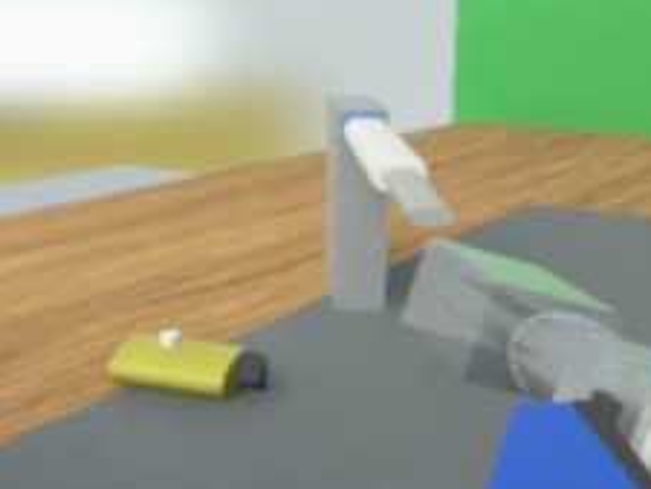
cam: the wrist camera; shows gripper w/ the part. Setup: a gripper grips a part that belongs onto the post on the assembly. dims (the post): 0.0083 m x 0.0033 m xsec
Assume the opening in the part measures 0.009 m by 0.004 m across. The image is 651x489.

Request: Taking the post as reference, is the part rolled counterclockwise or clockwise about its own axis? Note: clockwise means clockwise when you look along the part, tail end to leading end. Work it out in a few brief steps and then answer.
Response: Across its leading end, its midline runs from [456, 337] to [487, 251]
Matched to the post, that would run from [469, 338] to [473, 250]
So it's rolled about 18° clockwise
So: clockwise

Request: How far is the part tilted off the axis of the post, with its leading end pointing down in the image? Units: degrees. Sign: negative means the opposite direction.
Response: -2

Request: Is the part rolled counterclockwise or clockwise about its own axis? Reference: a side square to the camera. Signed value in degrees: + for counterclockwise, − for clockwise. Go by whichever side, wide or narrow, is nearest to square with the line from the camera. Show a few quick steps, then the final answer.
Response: Across its leading end, its midline runs from [456, 337] to [487, 251]
Square to the camera, that would run from [444, 331] to [499, 257]
So it's rolled about 19° counterclockwise
So: 19

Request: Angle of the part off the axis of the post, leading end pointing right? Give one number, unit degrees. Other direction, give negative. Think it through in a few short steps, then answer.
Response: Leading end at [471, 294]
30 mm back along its center line: [599, 387]
If it were straight, that would be at [530, 379]
The difference has a component of 71.2 px right
At about 10.11 px/mm, that's 71.2 / 10.11 = 7.0 mm
Its tail end leans asin(7.0 / 30) = 13° that way, so its leading end points left
So: -13

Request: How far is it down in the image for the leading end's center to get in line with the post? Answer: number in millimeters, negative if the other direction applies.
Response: 2.1

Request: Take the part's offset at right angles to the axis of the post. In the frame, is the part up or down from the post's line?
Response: It's up from the line in the frame.

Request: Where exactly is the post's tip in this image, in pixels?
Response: [431, 216]

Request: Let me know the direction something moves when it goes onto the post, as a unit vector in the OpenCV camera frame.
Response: [0.00, -0.19, 0.98]

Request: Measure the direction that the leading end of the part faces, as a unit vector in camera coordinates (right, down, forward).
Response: [-0.23, -0.22, 0.95]

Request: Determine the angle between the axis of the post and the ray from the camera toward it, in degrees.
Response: 15°
